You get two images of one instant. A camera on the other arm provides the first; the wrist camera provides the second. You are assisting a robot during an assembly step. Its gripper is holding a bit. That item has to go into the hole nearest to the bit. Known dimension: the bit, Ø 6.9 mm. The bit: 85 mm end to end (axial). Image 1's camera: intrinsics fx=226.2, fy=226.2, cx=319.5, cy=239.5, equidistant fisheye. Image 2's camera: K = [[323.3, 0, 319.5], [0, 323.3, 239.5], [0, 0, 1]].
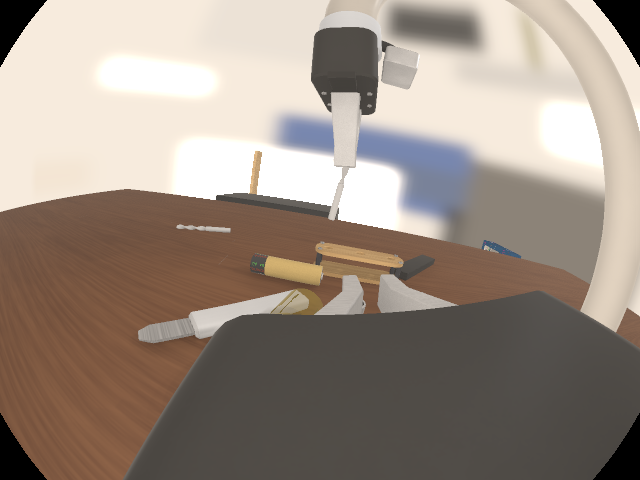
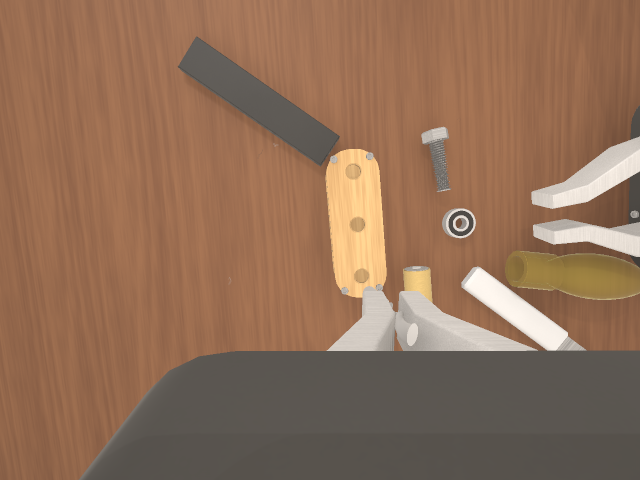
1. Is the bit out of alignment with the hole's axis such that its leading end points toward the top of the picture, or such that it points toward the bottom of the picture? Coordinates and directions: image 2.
Down
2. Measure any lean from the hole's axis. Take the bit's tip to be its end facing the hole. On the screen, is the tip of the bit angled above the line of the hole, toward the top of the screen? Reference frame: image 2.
No
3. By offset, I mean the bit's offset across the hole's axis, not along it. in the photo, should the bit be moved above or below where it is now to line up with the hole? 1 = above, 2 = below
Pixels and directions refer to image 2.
1
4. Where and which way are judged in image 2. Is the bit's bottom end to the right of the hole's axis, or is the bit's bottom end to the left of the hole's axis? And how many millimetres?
Right, 0.1 mm
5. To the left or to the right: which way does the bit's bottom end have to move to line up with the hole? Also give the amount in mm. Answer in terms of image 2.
Left, 0.1 mm
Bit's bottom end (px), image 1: (331, 219)
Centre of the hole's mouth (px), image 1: (328, 247)
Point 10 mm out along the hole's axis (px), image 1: (330, 238)
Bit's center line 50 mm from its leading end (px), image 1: (344, 172)
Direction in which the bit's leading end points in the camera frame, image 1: [-0.26, 0.93, 0.27]
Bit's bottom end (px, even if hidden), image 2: (369, 292)
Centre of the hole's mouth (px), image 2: (361, 276)
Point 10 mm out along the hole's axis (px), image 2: (364, 279)
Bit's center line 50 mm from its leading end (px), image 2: (387, 310)
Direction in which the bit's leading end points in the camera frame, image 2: [0.00, 0.01, 1.00]
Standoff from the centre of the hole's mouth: 29.6 mm
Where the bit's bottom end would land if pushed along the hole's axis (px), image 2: (362, 280)
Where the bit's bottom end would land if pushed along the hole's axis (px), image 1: (326, 247)
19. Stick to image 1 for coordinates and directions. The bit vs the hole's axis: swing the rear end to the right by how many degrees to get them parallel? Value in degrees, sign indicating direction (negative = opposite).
-6.3
